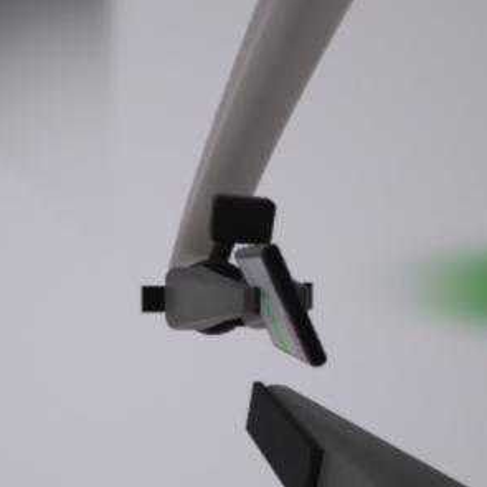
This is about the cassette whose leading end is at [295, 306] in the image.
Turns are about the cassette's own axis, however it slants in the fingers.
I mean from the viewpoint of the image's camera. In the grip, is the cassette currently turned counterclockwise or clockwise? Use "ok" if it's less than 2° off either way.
Counterclockwise

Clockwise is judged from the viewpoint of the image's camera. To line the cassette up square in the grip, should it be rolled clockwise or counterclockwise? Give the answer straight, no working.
Clockwise
